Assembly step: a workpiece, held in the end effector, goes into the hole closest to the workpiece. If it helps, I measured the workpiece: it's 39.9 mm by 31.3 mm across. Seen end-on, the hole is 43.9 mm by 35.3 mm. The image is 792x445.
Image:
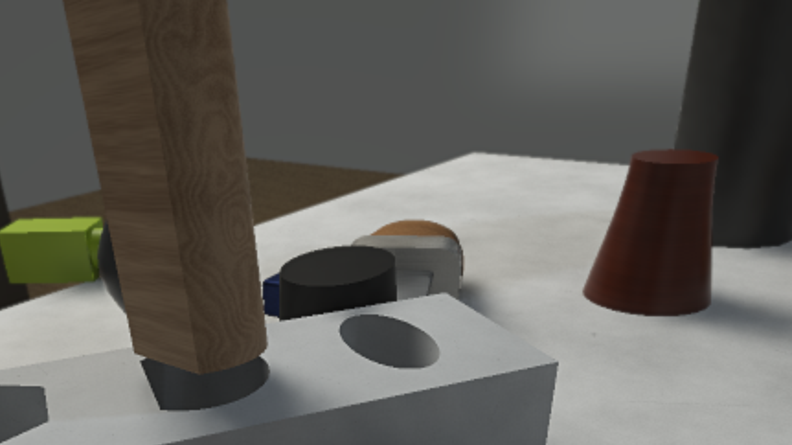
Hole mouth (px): (194, 375)
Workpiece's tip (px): (198, 351)
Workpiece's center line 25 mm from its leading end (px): (183, 263)
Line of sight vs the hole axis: 65 deg
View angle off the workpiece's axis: 73 deg
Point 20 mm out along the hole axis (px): (186, 309)
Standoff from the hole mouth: 7.8 mm
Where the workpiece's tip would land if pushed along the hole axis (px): (201, 376)
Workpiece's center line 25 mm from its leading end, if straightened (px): (187, 264)

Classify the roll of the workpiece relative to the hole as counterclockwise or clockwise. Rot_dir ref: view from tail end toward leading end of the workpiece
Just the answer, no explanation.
Counterclockwise

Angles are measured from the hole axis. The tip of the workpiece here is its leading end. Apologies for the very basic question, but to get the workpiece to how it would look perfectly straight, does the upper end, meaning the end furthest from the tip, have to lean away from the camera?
No

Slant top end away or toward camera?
toward

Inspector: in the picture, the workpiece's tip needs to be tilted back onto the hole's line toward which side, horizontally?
Left
